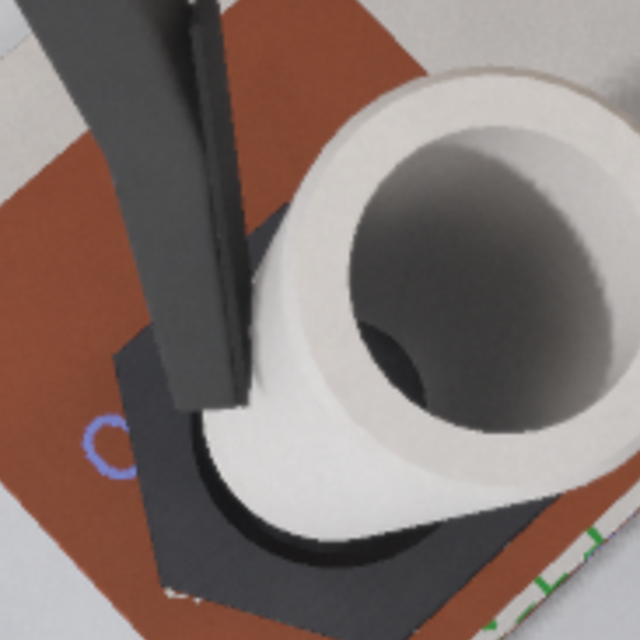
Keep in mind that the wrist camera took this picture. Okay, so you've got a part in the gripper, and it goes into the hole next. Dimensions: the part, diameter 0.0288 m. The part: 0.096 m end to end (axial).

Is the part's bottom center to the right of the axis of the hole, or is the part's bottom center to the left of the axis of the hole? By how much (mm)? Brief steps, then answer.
Bottom at [334, 408], hole at [336, 423]
Gap along the axis ≈ 9.0 mm
Pushed straight in, it lands at [336, 423]
Its miss has a component of 0.1 px to the left
Scale that way ≈ 8.8 px/mm
Offset = 0.1 / 8.8 = 0.0 mm
Answer: 0.0 mm

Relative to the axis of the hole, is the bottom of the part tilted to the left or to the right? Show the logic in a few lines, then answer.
Bottom at [334, 408]
50 mm back along its center line: [401, 357]
If it were straight, that would be at [321, 300]
The difference has a component of 79.9 px to the right
At about 11.58 px/mm, that's 79.9 / 11.58 = 6.9 mm
Its back end leans asin(6.9 / 50) = 8° that way, so its bottom points to the left
Answer: left

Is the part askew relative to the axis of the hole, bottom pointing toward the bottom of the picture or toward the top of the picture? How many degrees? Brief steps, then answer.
Bottom at [334, 408]
50 mm back along its center line: [401, 357]
If it were straight, that would be at [321, 300]
The difference has a component of 54.7 px toward the bottom of the picture
At about 11.29 px/mm, that's 54.7 / 11.29 = 4.8 mm
Its back end leans asin(4.8 / 50) = 6° that way, so its bottom points toward the top of the picture
Answer: 6° up

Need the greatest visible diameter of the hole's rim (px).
256

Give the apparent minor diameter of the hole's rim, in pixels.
250

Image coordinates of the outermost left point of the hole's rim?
[208, 422]

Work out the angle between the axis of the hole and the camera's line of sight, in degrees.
10

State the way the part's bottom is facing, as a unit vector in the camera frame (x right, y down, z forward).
[-0.16, 0.10, 0.98]

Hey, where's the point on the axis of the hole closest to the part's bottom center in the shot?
[335, 408]
